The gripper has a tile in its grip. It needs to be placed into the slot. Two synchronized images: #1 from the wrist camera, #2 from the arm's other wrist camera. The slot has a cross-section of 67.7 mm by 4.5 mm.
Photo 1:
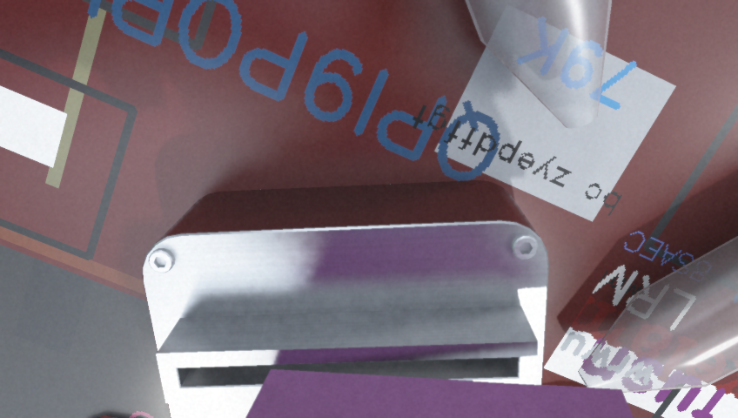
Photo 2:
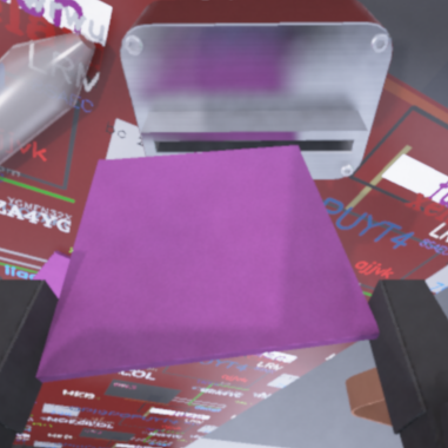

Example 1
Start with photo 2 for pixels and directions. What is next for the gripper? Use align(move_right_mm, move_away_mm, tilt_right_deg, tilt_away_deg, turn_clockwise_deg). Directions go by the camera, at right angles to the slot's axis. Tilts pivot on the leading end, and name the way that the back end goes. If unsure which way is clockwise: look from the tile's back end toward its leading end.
align(17.6, -1.8, -7, 1, 0)
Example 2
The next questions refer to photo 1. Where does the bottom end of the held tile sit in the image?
x=437, y=383
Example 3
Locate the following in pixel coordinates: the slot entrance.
x=346, y=373
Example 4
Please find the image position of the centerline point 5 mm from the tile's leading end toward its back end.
x=436, y=400
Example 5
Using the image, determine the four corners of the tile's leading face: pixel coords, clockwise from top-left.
x=273, y=368, x=619, y=388, x=617, y=399, x=274, y=378
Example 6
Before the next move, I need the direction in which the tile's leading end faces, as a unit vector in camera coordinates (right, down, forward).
[0.15, -0.33, 0.93]
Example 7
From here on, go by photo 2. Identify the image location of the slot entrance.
x=253, y=146
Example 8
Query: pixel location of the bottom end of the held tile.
x=201, y=155
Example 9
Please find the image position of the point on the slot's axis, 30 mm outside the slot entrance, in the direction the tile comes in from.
x=256, y=206
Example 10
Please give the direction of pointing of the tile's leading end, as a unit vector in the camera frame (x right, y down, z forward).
[-0.13, -0.70, 0.70]
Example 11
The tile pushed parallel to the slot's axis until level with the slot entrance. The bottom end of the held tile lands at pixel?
x=202, y=147
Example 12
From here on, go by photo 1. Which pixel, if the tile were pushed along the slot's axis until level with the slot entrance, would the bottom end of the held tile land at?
x=435, y=369
